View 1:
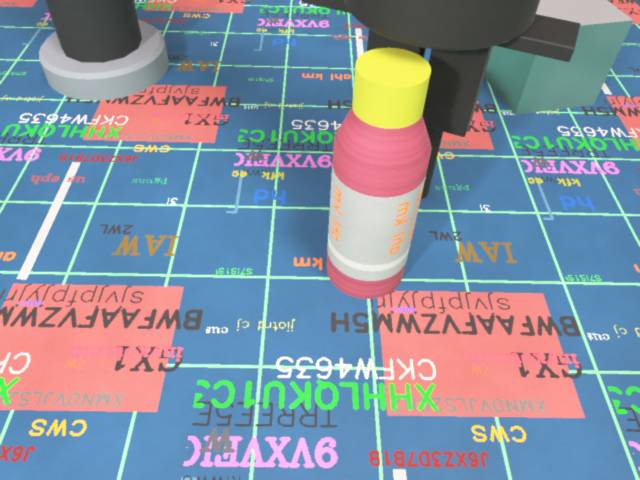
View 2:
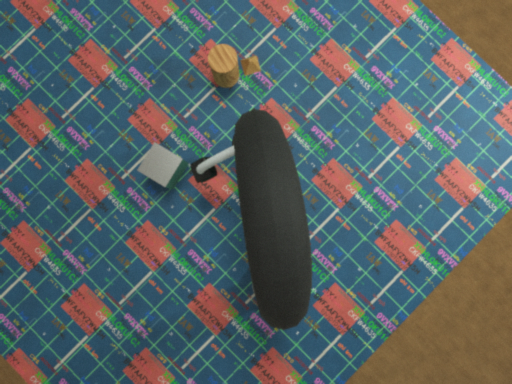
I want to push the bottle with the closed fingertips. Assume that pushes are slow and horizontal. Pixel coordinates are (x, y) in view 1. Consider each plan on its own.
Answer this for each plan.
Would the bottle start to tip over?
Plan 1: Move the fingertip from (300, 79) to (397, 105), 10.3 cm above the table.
Yes.
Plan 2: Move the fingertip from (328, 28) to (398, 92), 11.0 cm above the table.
Yes.
